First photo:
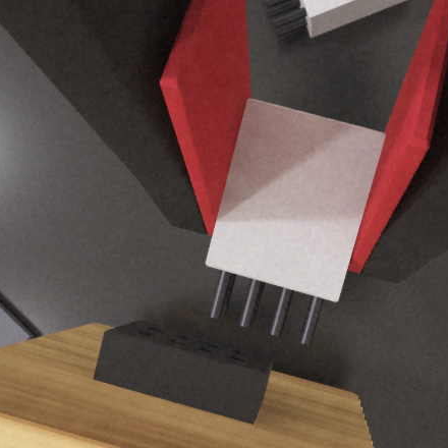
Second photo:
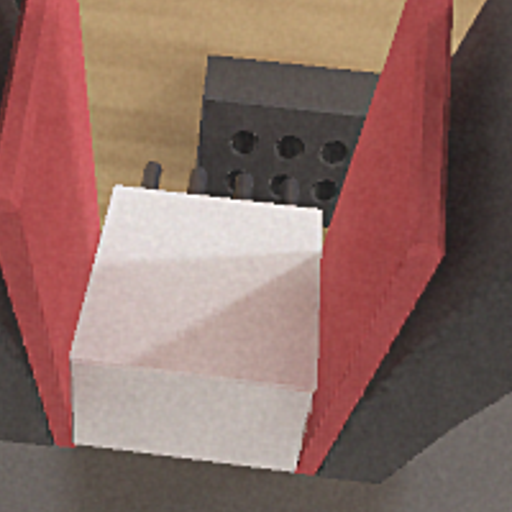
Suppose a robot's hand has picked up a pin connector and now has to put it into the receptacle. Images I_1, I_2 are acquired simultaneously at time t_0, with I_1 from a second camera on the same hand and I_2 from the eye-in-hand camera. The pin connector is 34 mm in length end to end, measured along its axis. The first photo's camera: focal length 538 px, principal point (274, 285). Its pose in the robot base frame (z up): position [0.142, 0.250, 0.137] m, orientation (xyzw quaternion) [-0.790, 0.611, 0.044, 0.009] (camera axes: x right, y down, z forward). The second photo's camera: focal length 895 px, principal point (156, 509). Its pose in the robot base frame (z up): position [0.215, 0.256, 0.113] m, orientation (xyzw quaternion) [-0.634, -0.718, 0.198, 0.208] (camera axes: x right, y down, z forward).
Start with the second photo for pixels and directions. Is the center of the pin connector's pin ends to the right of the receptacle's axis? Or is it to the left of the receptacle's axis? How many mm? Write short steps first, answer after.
Tip at (219, 197), receptacle at (307, 171)
Gap along the axis ≈ 5.3 mm
Pushed straight in, it lands at (222, 168)
Its miss has a component of 85.3 px left
Scale that way ≈ 8.69 px/mm
Offset = 85.3 / 8.69 = 9.8 mm
=> left, 9.8 mm

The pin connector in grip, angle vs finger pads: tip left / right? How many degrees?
right, 1°

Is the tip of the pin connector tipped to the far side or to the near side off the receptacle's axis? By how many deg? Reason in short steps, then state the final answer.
If it were straight, the pin connector would be seen about 37° from end-on
It's seen about 34° from end-on
Its tail end leans 37 - 34 = 3° to the near side, so its tip points to the far side
=> far side, 3°

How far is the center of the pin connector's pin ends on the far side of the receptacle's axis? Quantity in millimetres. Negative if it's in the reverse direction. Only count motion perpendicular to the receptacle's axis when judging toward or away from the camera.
0.0
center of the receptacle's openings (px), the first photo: (196, 343)
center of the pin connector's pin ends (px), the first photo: (261, 327)
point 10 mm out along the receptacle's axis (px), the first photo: (210, 285)
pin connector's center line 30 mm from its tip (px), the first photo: (309, 149)
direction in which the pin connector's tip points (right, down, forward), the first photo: [-0.26, 0.96, 0.12]
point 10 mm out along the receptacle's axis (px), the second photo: (305, 227)
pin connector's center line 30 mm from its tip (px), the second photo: (191, 386)
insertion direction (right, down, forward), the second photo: [0.11, -0.83, 0.55]
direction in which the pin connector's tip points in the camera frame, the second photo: [0.13, -0.79, 0.60]
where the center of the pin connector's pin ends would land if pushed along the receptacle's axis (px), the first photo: (253, 357)

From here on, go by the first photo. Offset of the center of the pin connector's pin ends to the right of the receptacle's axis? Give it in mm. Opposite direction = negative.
9.8

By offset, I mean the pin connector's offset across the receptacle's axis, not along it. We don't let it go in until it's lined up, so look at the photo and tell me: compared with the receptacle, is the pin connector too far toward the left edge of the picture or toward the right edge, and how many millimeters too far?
Toward the right edge, 9.8 mm
